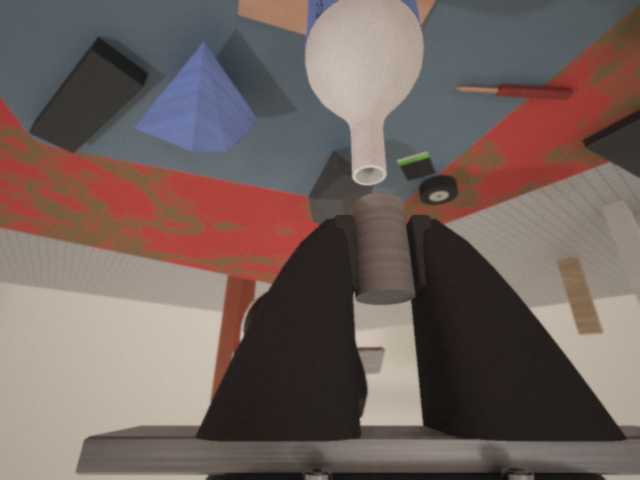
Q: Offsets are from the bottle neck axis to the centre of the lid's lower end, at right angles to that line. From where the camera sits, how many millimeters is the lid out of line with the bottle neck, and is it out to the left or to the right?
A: 1.6 mm, to the right
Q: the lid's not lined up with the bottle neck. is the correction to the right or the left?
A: to the left
